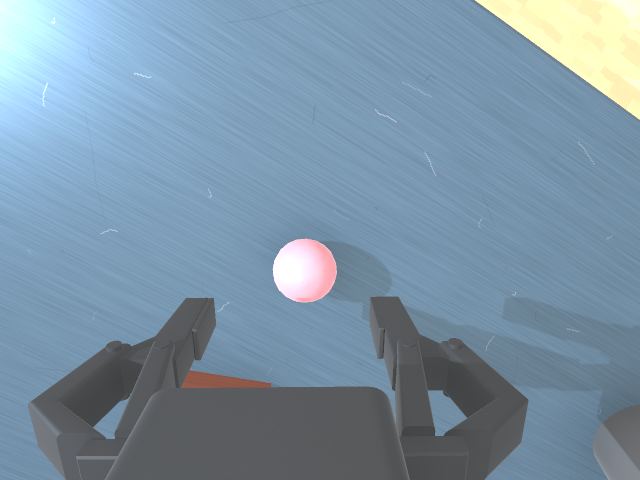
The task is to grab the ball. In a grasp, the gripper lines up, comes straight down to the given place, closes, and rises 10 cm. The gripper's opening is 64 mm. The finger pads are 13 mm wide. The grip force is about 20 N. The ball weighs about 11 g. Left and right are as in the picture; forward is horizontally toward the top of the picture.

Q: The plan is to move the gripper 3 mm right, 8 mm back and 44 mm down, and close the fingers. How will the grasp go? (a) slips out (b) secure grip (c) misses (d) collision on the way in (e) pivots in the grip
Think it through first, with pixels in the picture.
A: Open fingertips: (241, 284) and (365, 283)
Their height above the table: 18 mm
Way in: clear.
The fingers overlap it by 15 mm from their tips.
Width at the pads: 31 mm
Once gripped, the pads press on it about 15° from head-on.
Weight: about 11 g
Center of mass: (304, 270), 7 mm horizontally from the middle of where it's gripped
The pads can hold that.
Answer: b

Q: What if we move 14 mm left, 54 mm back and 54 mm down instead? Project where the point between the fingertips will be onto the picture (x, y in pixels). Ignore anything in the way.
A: (275, 351)

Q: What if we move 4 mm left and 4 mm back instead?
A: (283, 318)

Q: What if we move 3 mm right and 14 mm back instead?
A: (299, 340)

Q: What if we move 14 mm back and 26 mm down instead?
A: (295, 312)

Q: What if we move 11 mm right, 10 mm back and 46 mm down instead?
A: (318, 286)

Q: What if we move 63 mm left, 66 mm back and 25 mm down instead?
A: (175, 403)
